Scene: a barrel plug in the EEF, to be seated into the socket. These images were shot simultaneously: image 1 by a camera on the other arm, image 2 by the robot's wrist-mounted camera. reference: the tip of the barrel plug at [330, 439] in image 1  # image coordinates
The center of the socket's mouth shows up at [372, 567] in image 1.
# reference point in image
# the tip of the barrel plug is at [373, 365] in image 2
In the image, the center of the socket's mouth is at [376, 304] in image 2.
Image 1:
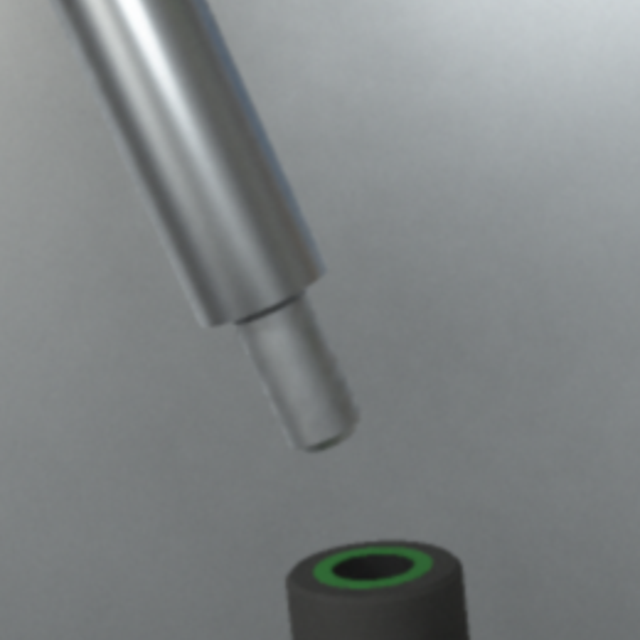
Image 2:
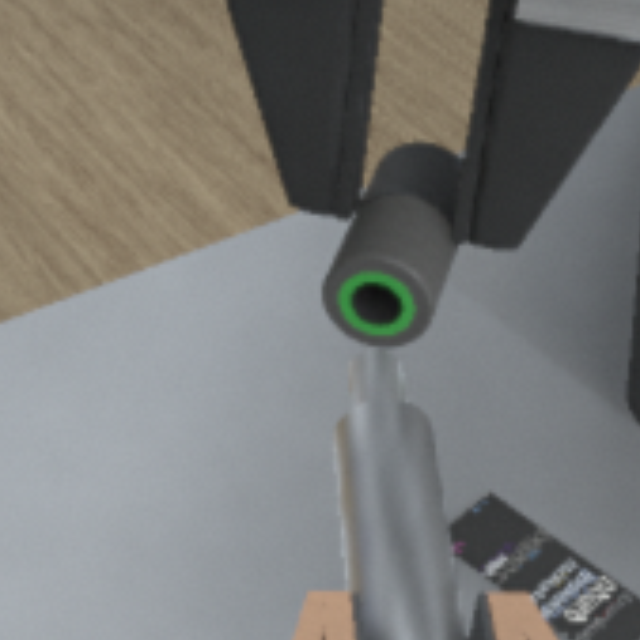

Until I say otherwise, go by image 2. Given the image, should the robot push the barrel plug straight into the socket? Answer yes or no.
No. Swing the barrel plug's back end 17.5 degrees left and 5.4 degrees farther from the camera, pivoting on its tip. Move the barrel plug 2.1 mm left. Then guide it straight in.
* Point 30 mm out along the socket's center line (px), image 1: [327, 134]
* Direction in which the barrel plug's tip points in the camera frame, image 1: [0.42, 0.90, 0.11]
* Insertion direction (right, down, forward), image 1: [0.11, 0.99, 0.11]
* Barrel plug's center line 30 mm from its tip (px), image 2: [401, 579]
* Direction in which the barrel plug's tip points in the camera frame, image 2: [-0.01, -0.69, 0.72]
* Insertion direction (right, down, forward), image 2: [0.31, -0.67, 0.68]
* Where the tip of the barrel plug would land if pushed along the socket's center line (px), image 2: [393, 314]
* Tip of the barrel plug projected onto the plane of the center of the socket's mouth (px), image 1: [344, 565]
